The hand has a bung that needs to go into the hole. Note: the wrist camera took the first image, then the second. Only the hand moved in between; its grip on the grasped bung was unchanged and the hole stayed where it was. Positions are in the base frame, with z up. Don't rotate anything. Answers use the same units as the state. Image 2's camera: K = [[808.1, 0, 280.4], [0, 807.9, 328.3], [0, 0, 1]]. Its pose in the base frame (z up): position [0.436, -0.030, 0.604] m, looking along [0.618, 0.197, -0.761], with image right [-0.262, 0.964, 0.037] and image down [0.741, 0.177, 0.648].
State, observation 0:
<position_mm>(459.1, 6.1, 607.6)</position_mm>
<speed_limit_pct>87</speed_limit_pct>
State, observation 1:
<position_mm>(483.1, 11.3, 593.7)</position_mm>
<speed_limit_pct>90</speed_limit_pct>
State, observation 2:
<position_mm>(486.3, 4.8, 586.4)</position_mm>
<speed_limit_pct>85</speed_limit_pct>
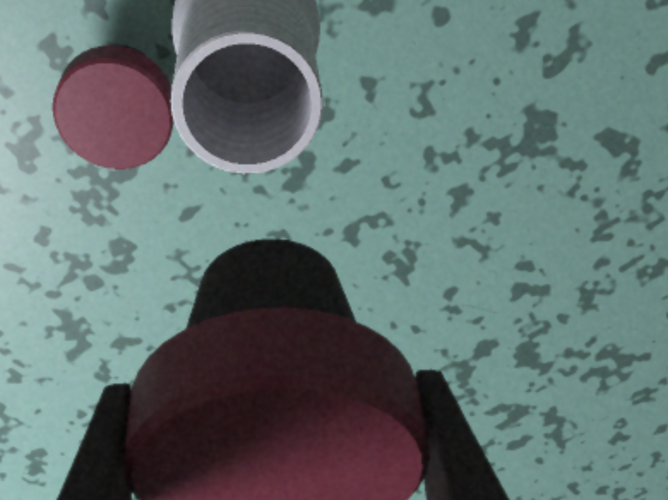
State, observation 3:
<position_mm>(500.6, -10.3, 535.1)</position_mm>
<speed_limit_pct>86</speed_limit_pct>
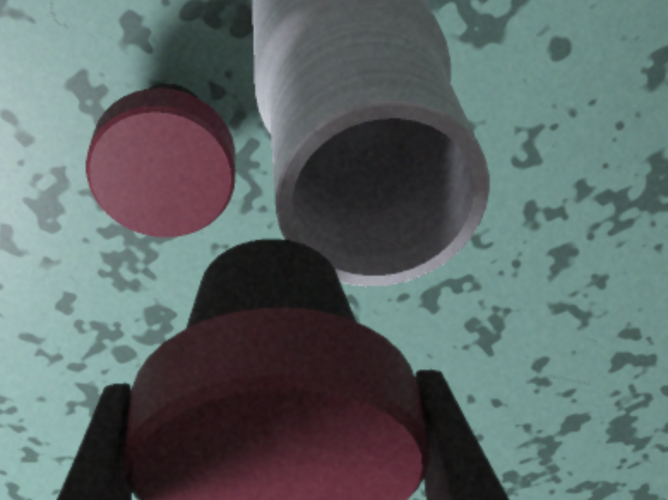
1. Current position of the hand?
(500.6, -10.3, 535.1)

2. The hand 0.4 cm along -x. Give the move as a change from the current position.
(-4.0, 0.0, 0.0)

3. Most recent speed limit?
86%
